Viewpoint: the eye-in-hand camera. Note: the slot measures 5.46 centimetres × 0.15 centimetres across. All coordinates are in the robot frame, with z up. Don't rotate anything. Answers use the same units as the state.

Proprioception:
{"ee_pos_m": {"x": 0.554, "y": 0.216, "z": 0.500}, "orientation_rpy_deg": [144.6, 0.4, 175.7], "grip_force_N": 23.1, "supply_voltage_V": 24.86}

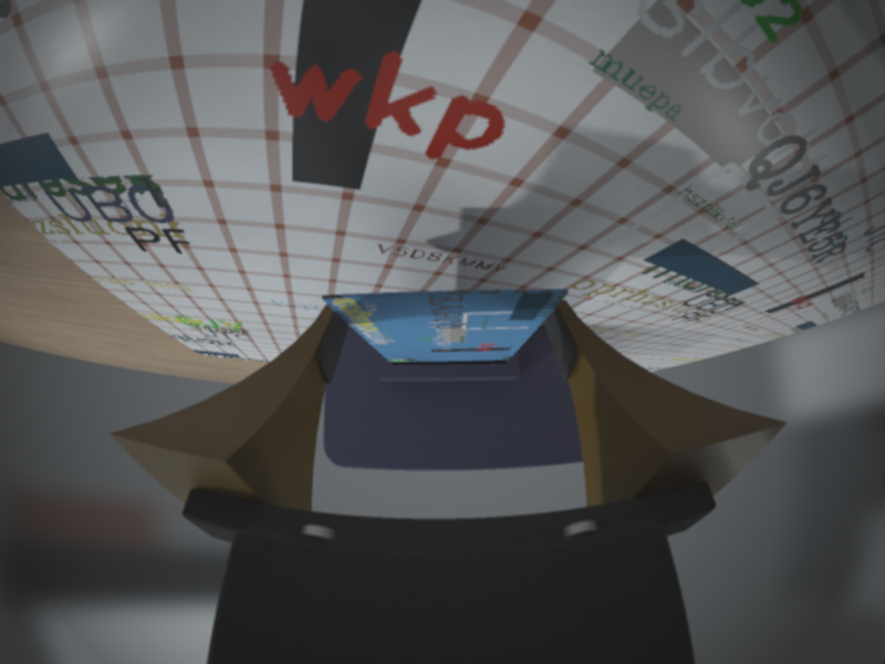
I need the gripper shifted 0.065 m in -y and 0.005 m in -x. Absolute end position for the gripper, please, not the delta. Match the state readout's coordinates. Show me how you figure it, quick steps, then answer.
Now at {"x": 0.554, "y": 0.216, "z": 0.500}
Move by {"x": -0.005, "y": -0.065, "z": 0.000}
x: 0.554 - 0.005 = 0.549
y: 0.216 - 0.065 = 0.151
z: 0.500 + 0.000 = 0.500
=> {"x": 0.549, "y": 0.151, "z": 0.500}
